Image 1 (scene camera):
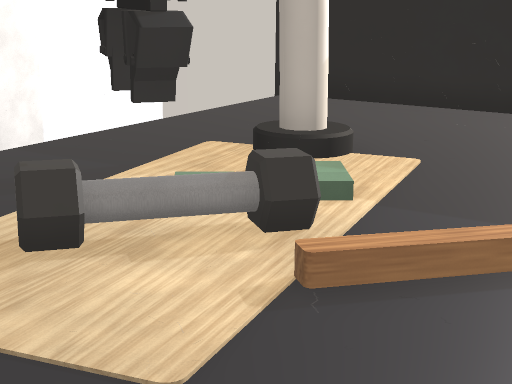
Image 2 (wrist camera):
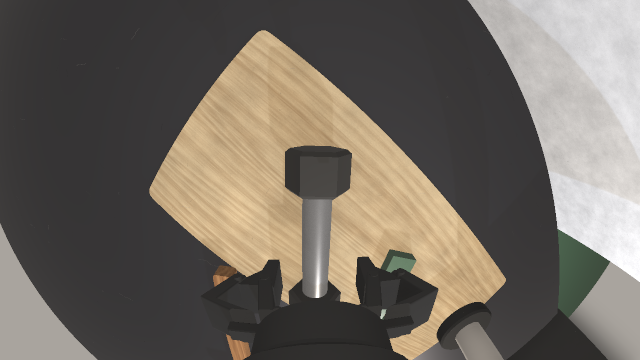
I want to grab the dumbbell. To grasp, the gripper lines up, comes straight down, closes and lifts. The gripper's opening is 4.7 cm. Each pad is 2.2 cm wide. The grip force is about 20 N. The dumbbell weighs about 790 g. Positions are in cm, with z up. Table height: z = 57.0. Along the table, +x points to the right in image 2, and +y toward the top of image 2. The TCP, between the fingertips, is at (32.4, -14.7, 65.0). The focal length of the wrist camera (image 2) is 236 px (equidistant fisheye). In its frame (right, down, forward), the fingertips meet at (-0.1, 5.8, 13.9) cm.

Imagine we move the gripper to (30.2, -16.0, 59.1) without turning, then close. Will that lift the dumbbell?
No.

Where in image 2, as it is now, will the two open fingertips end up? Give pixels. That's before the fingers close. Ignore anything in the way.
(265, 244) and (318, 244)

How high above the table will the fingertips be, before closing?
2.1 cm

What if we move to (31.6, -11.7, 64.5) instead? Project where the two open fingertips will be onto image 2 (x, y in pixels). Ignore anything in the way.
(265, 228) and (344, 226)

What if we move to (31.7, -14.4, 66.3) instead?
(266, 282) and (347, 281)

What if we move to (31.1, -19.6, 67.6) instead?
(264, 350) and (336, 350)

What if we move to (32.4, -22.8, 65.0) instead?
(290, 347) and (347, 346)
